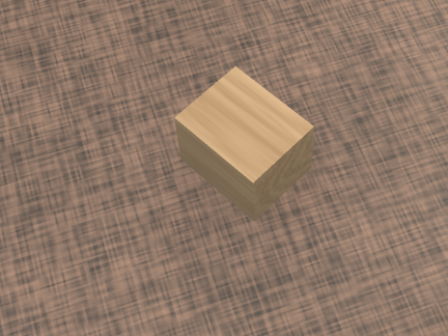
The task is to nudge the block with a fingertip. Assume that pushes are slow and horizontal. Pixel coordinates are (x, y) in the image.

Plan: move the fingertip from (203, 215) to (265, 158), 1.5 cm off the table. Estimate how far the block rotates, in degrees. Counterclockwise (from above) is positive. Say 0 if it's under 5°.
41
